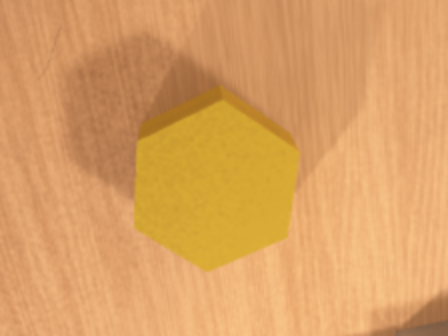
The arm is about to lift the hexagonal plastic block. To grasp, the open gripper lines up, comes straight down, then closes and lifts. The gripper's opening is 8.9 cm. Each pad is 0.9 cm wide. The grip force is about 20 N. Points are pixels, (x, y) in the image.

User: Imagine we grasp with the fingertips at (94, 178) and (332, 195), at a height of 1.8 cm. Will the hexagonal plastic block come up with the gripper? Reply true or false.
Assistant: true
